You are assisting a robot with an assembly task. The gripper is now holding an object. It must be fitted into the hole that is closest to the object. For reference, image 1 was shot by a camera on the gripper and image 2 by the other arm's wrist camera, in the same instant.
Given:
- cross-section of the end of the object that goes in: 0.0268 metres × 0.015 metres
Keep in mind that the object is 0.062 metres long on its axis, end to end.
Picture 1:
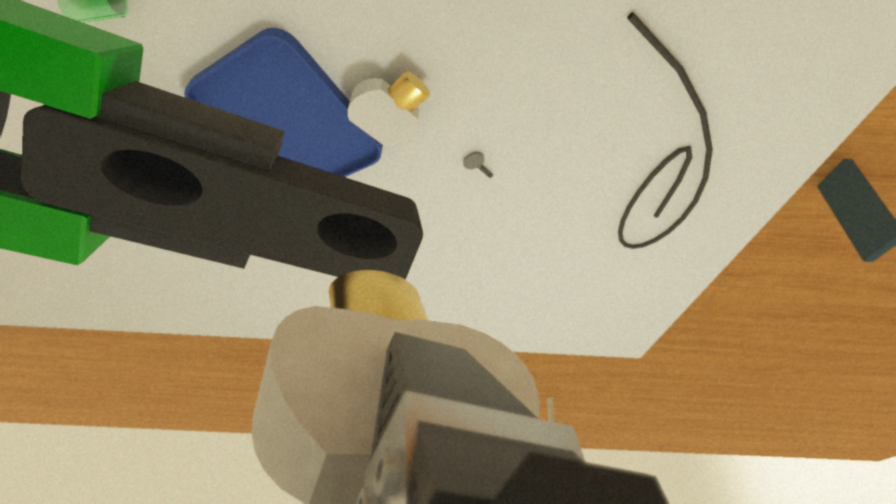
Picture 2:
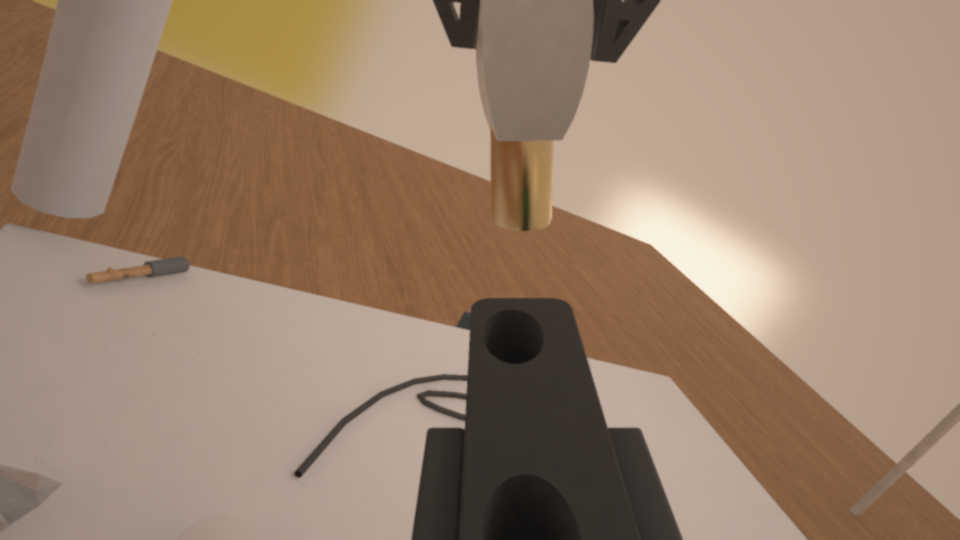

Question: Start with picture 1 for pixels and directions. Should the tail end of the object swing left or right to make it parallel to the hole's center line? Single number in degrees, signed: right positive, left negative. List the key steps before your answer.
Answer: Tip at (374, 291)
20 mm back along its center line: (385, 334)
If it were straight, that would be at (376, 334)
The difference has a component of 9.5 px right
At about 3.95 px/mm, that's 9.5 / 3.95 = 2.4 mm
Its tail end leans asin(2.4 / 20) = 7° that way, so its tip points left
Answer: -7
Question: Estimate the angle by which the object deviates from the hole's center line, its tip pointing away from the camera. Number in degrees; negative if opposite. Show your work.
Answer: If it were straight, the object would be seen about 33° from end-on
It's seen about 35° from end-on
Its tail end leans 35 - 33 = 2° away from the camera, so its tip points towards the camera
Answer: -2
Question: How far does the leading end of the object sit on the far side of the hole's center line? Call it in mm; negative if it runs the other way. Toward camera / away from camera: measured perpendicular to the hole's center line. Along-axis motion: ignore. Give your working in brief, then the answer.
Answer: Picture 1: tip at (374, 291), hole at (357, 236)
Picture 2: tip at (521, 219), hole at (513, 334)
Let g be the gap along the axis, d the offset away from picture 1's camera, and s the offset to the right in picture 1
s ≈ 5.1 mm
In picture 1 it looks 15.8 mm out along the axis: 0.44 g + 0.9 d - 0.03 s = 15.8
In picture 2 it looks 28.6 mm out along the axis: 0.86 g + 0.18 d + 0.47 s = 28.6
Solving: g = 29.8 mm, d = 3.2 mm
Answer: 3.2
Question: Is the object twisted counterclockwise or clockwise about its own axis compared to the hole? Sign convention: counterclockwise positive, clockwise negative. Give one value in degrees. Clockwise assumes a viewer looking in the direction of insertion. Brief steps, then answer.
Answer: Across its tip, its midline runs from (331, 285) to (414, 297)
Matched to the hole, that would run from (332, 283) to (413, 298)
So it's rolled about 2° counterclockwise
Answer: 2
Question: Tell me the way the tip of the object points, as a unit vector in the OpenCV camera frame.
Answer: [-0.27, -0.48, 0.83]
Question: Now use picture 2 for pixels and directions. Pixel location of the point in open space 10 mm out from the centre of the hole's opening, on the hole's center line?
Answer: (514, 300)
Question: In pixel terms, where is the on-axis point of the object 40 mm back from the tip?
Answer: (522, 48)
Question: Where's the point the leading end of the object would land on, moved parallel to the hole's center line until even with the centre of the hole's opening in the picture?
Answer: (518, 323)
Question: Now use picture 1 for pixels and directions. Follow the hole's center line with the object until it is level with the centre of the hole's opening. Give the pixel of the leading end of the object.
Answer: (373, 245)
